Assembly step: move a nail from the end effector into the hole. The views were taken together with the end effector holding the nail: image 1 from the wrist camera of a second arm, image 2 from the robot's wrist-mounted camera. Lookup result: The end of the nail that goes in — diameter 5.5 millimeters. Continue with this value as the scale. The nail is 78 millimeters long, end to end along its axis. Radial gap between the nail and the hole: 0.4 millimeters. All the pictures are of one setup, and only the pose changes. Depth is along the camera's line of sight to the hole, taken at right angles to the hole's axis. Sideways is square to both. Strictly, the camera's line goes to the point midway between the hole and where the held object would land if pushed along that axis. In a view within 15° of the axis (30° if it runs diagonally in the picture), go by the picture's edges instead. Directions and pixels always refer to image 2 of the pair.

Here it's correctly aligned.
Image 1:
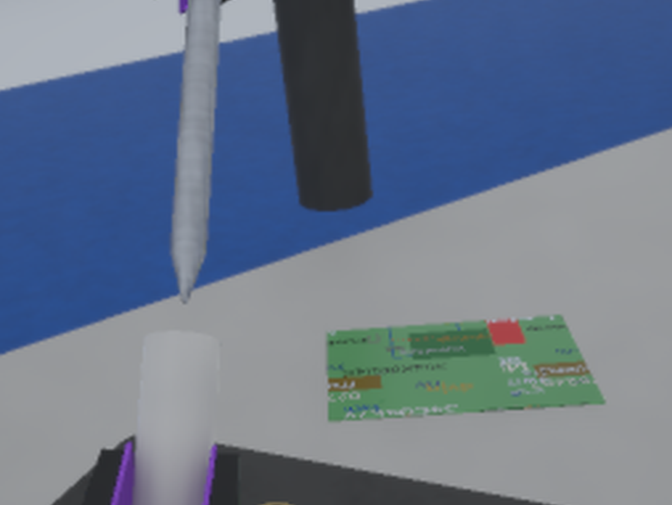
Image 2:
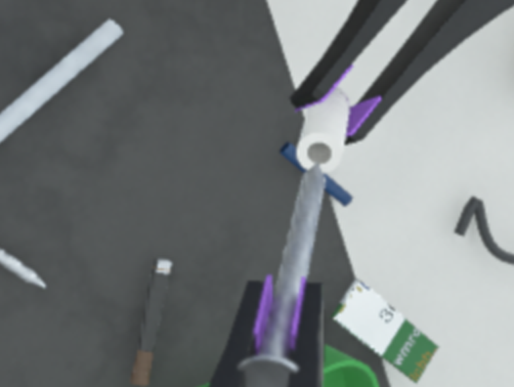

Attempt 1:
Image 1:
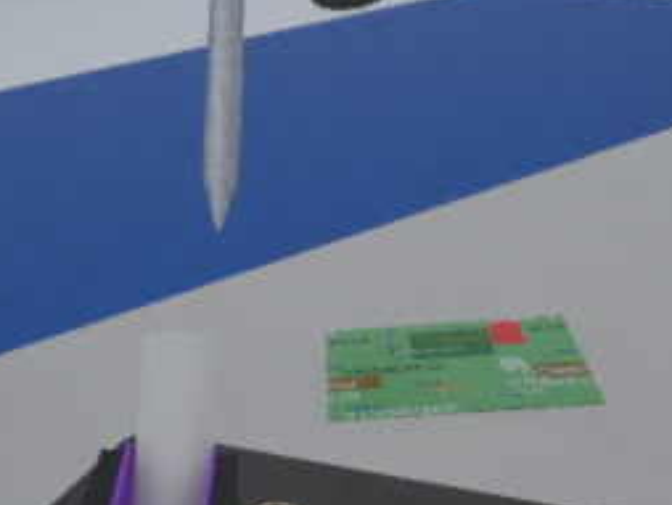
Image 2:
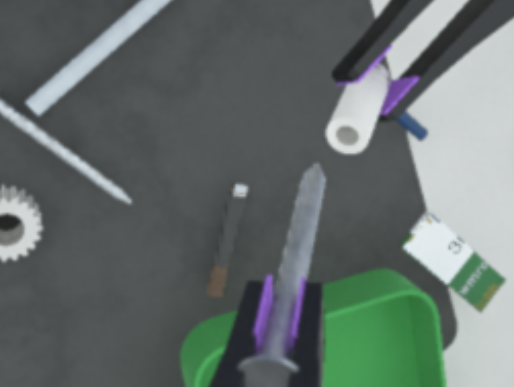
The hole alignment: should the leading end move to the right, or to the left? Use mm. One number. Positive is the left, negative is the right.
-4.2

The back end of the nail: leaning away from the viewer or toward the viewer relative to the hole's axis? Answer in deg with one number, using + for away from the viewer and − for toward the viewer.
-11

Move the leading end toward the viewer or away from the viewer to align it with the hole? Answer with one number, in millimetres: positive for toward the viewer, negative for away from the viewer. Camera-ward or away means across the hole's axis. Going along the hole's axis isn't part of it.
-1.4

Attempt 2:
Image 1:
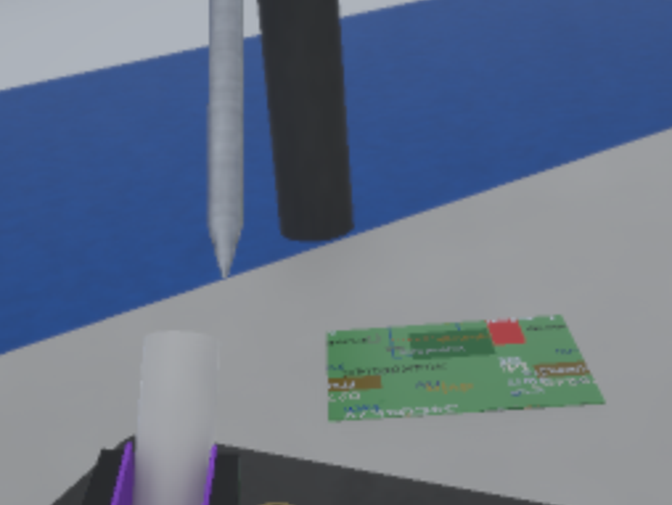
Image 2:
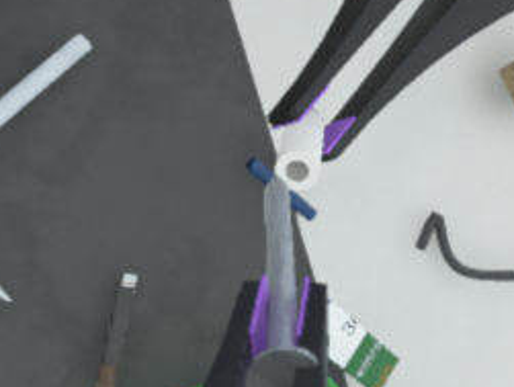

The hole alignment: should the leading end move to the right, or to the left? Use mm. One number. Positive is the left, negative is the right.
-4.9

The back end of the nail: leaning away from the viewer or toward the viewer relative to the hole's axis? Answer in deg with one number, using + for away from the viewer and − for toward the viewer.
-4

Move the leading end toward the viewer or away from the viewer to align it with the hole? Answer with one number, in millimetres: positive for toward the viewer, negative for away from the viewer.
-3.0

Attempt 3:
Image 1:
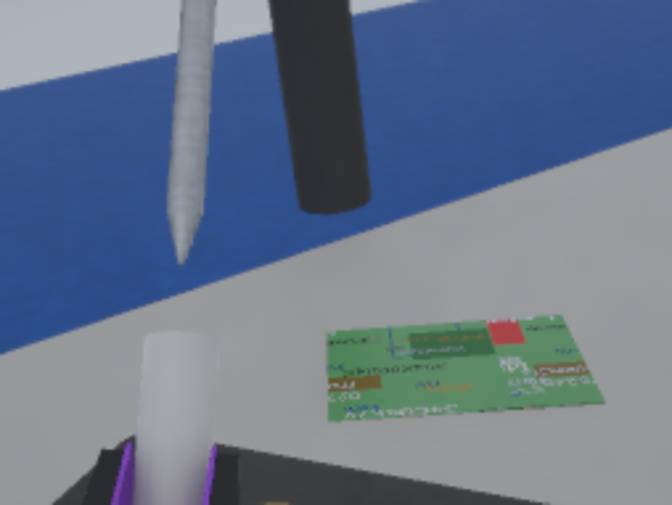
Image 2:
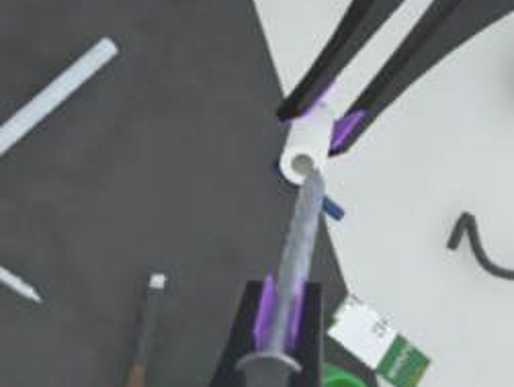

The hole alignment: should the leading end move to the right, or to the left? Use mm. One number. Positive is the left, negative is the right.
3.8

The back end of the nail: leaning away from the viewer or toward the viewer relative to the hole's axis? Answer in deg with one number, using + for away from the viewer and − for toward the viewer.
0

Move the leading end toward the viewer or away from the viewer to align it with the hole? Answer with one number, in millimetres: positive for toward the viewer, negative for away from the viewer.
-4.9

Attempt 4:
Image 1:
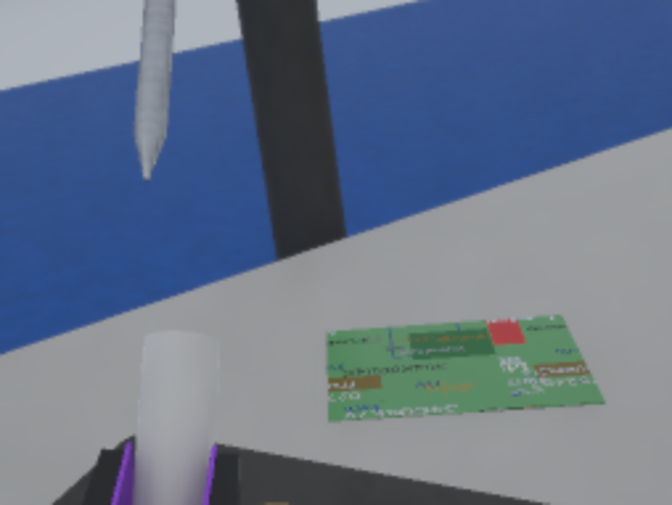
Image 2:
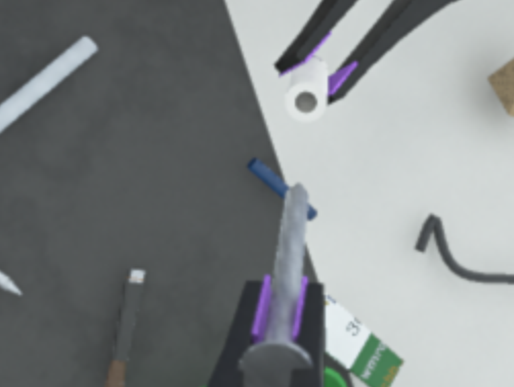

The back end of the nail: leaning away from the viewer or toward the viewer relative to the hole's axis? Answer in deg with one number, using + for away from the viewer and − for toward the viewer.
0

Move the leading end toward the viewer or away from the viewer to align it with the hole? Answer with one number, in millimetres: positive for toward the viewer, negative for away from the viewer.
11.8
